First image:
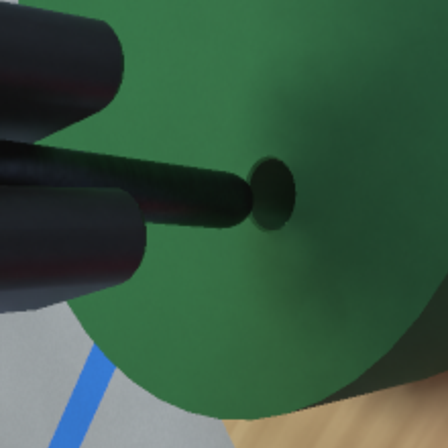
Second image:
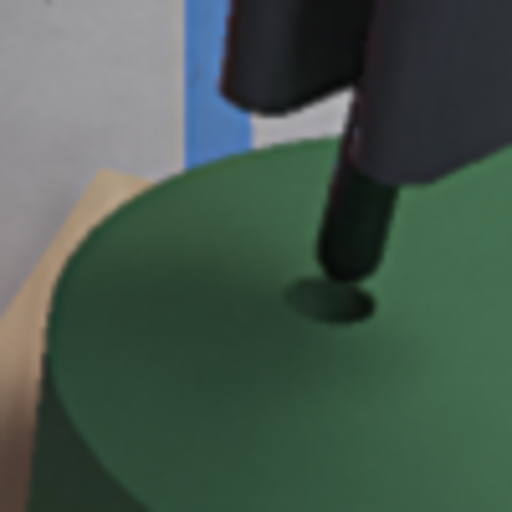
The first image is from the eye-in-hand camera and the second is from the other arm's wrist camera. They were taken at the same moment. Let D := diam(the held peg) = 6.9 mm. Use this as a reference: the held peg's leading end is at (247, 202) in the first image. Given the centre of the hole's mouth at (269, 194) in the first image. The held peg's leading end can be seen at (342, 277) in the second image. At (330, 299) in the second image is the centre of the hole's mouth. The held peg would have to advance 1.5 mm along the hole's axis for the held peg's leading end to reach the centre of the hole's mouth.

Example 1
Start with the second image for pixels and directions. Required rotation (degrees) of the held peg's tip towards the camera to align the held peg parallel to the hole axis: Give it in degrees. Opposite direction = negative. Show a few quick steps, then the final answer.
Tip at (342, 277)
10 mm back along its center line: (362, 195)
If it were straight, that would be at (355, 191)
The difference has a component of 2.7 px nearer to the camera
At about 4.91 px/mm, that's 2.7 / 4.91 = 0.5 mm
Its tail end leans asin(0.5 / 10) = 3° that way, so its tip points further from the camera
=> +3
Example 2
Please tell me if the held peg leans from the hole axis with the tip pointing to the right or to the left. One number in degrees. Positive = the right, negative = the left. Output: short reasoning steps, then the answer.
Tip at (342, 277)
10 mm back along its center line: (362, 195)
If it were straight, that would be at (355, 191)
The difference has a component of 8.0 px to the right
At about 10.32 px/mm, that's 8.0 / 10.32 = 0.8 mm
Its tail end leans asin(0.8 / 10) = 5° that way, so its tip points to the left
=> -5
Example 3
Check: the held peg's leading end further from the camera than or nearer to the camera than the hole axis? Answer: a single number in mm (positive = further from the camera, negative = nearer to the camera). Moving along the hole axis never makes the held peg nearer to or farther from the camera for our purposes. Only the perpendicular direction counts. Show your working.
The second image: tip at (342, 277), hole at (330, 299)
The first image: tip at (247, 202), hole at (269, 194)
Let g be the gap along the axis, d the offset away from the second image's camera, and s the offset to the right in the second image
s ≈ 0.8 mm
In the second image it looks 2.4 mm out along the axis: 0.86 g + 0.51 d = 2.4
In the first image it looks 1.1 mm across the axis (down is positive): 0.76 d - 0.65 s = 1.1
Solving: g = 1.5 mm, d = 2.1 mm
=> +2.1
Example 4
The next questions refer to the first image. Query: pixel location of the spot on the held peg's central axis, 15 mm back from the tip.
(121, 188)
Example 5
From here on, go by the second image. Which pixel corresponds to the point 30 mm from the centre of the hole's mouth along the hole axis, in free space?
(370, 34)
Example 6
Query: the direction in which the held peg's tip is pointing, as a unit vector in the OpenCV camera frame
[-0.09, 0.84, 0.53]
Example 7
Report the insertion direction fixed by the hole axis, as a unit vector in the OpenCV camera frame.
[-0.03, 0.88, 0.47]
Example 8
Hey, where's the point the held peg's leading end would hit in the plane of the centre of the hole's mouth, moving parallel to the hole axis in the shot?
(340, 290)
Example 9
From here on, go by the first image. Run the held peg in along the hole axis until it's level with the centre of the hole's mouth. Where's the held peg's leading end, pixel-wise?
(258, 202)
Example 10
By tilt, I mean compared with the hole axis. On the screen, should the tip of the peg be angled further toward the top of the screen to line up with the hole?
Yes
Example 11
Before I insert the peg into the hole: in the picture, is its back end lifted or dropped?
Lifted
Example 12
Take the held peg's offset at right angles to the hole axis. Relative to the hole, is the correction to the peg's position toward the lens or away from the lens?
Toward the lens
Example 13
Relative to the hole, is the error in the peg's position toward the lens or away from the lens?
Away from the lens
